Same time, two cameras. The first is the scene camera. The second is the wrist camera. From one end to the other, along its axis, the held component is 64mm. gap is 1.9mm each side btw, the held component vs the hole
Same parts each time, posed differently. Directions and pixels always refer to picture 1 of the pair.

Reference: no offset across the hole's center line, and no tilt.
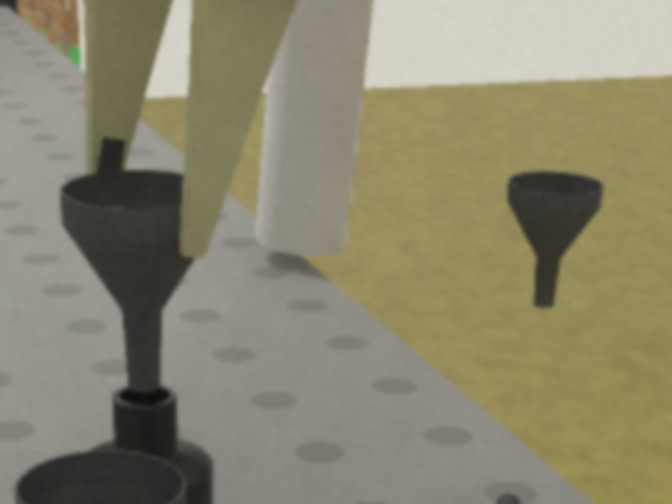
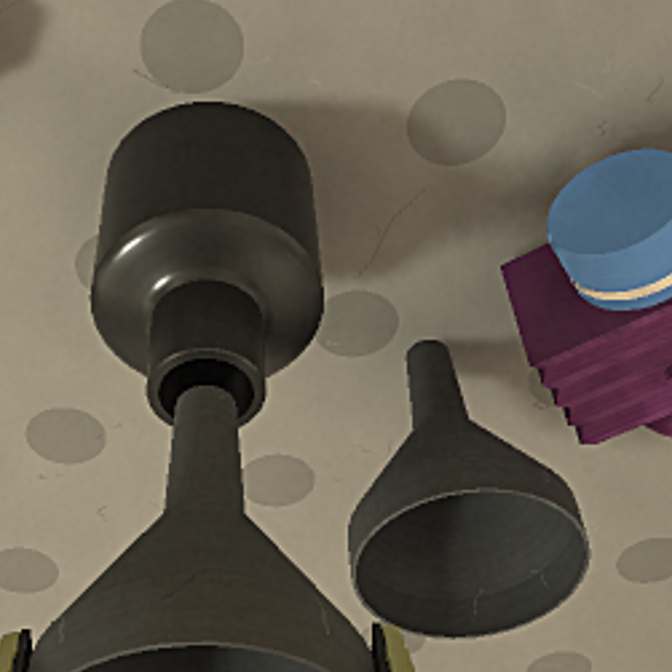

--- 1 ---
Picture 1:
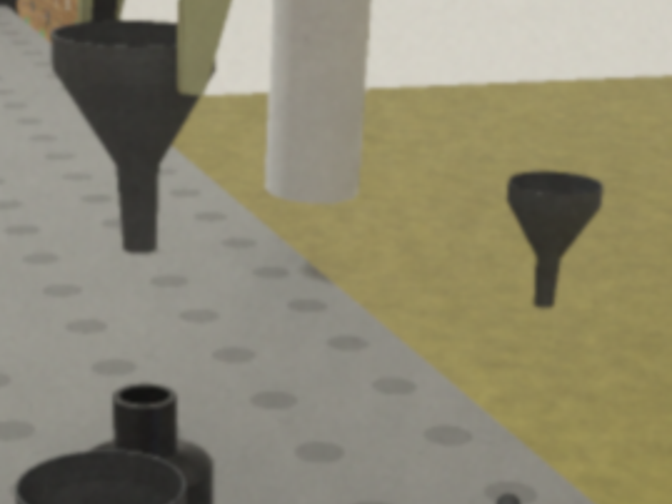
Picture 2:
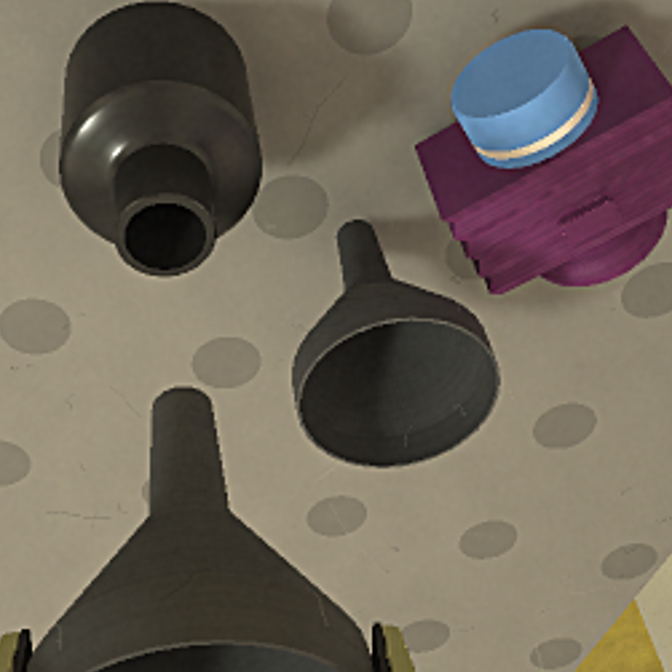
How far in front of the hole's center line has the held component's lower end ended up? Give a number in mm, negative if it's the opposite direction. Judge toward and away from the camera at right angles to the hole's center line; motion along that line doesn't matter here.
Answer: 2

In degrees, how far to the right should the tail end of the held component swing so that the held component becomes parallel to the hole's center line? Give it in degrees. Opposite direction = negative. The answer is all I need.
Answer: 0

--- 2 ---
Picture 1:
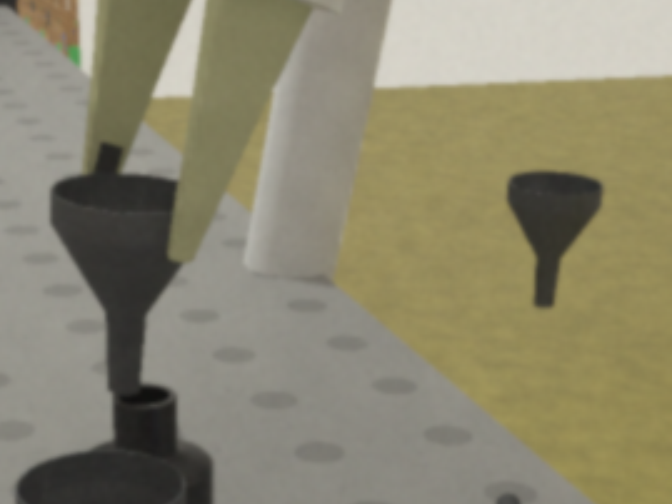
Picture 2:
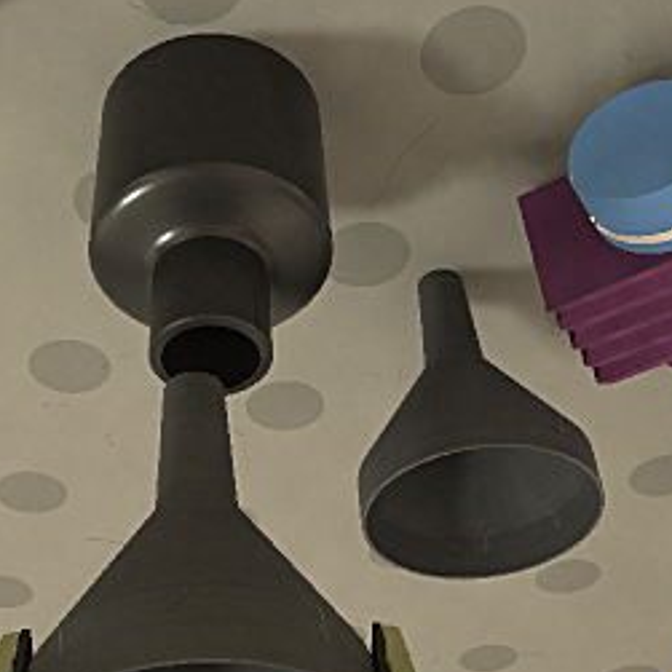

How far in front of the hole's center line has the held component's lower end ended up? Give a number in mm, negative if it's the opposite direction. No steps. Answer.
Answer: 0

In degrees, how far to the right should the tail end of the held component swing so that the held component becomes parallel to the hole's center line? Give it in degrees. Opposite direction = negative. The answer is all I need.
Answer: -3

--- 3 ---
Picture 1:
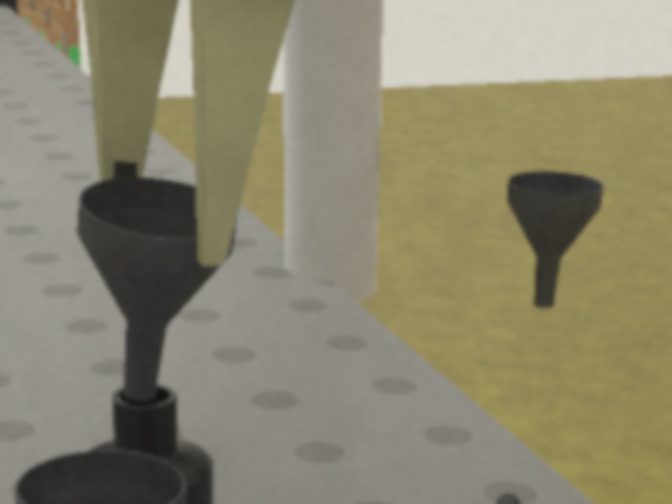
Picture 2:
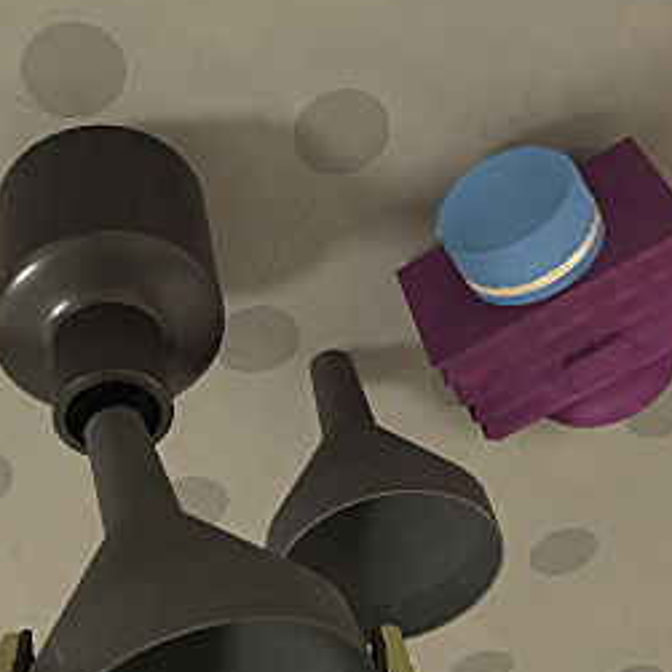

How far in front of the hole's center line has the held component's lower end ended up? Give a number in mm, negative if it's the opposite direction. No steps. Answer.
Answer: 1

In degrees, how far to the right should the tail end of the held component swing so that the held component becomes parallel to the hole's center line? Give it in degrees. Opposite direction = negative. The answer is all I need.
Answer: -7

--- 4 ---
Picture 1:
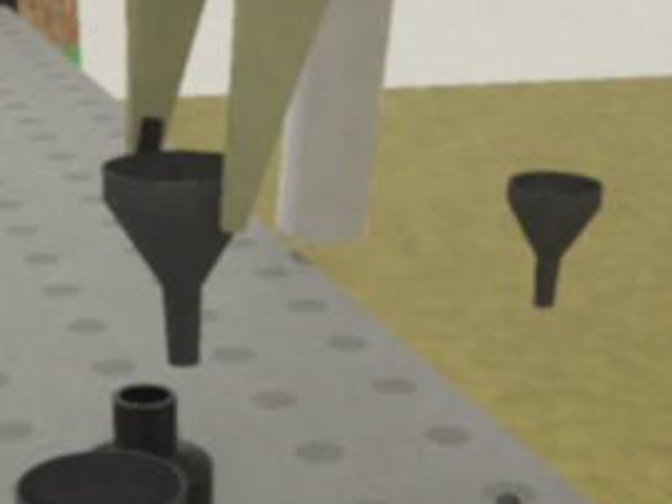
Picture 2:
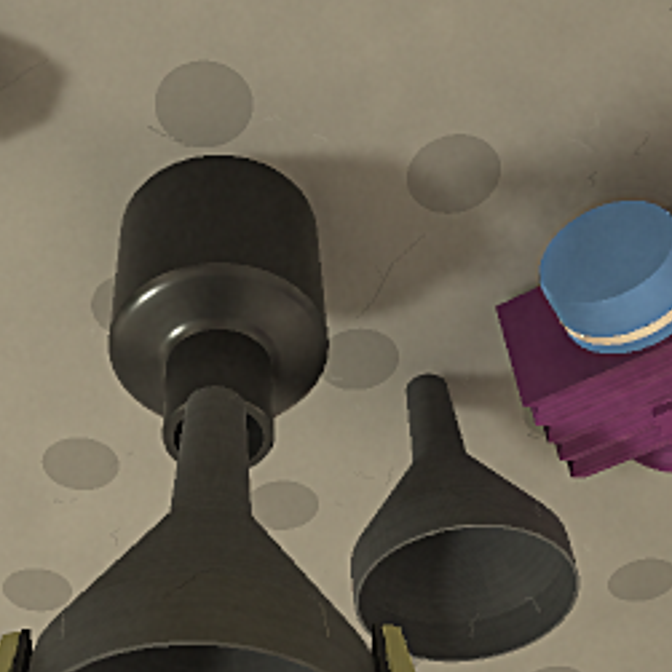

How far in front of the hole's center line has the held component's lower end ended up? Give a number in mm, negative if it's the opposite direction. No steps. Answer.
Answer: -9

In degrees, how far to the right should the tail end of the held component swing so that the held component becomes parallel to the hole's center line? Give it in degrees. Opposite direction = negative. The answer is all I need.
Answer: 1

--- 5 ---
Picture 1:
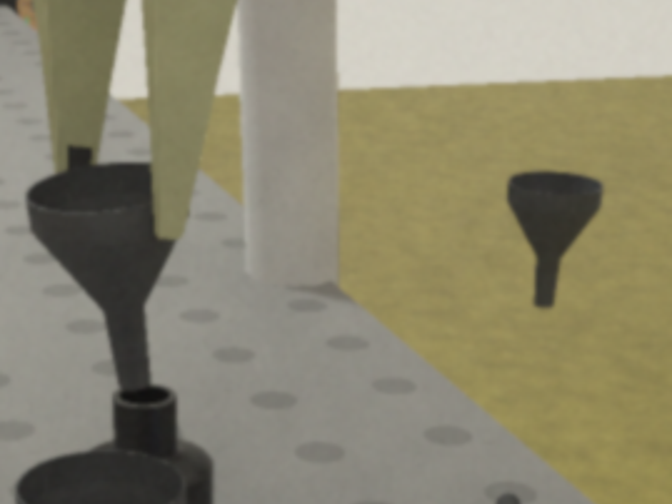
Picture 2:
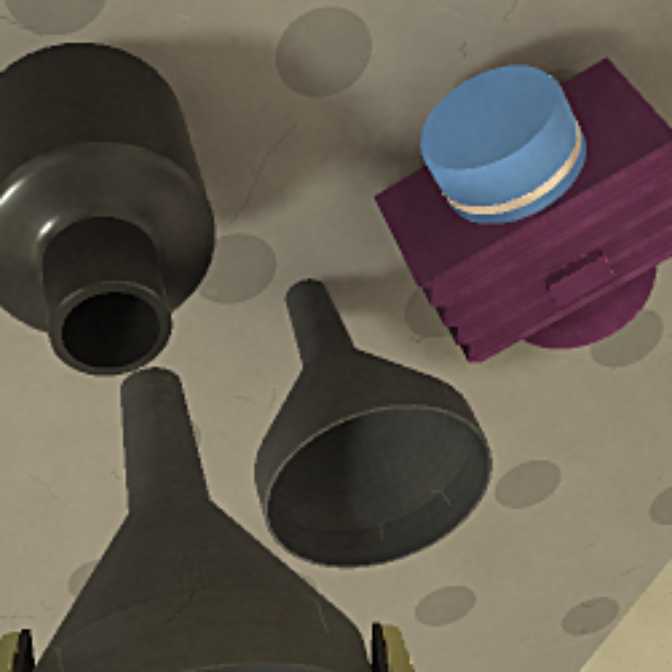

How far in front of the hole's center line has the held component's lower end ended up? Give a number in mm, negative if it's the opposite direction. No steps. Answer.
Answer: 8

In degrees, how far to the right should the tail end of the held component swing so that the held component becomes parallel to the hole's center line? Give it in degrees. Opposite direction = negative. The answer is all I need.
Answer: 6
